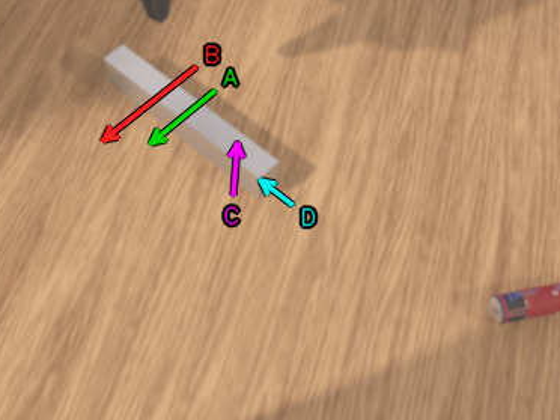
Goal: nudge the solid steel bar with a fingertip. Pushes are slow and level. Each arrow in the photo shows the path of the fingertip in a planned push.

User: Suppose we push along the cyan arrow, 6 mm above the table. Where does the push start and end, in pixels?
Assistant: From (291, 204) to (261, 180)

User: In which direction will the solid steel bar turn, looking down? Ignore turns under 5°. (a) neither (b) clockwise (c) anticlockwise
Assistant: a
